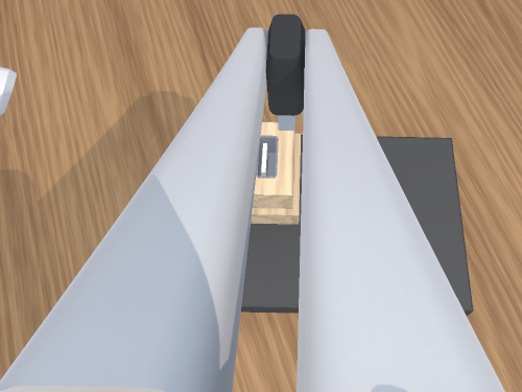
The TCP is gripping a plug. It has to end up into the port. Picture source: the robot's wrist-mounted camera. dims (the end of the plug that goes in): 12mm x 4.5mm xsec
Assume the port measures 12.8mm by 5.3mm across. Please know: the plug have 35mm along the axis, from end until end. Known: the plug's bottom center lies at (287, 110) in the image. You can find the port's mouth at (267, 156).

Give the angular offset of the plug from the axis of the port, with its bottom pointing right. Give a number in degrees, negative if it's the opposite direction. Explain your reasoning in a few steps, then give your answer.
Bottom at (287, 110)
30 mm back along its center line: (286, 49)
If it were straight, that would be at (286, 50)
The difference has a component of 0.1 px left
At about 4.37 px/mm, that's 0.1 / 4.37 = 0.0 mm
Its back end leans asin(0.0 / 30) = 0° that way
So: 0

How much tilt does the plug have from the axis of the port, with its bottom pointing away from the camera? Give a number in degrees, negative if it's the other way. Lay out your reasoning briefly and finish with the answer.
Bottom at (287, 110)
30 mm back along its center line: (286, 49)
If it were straight, that would be at (286, 50)
The difference has a component of 1.9 px farther from the camera
At about 3.69 px/mm, that's 1.9 / 3.69 = 0.5 mm
Its back end leans asin(0.5 / 30) = 1° that way, so its bottom points closer to the camera
So: -1

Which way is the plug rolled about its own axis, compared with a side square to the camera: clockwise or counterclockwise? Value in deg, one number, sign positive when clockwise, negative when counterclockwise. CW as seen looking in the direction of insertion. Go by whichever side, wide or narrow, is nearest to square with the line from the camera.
3

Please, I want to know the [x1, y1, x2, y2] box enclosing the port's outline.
[257, 137, 276, 176]

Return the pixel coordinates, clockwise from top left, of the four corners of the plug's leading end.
(280, 91), (296, 91), (295, 131), (278, 130)

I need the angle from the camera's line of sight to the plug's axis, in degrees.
28

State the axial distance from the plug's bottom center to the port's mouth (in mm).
30.1

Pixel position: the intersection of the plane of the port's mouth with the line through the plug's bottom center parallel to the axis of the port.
(288, 155)

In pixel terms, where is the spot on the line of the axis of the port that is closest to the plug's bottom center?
(262, 112)

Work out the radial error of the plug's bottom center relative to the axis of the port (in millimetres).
6.6
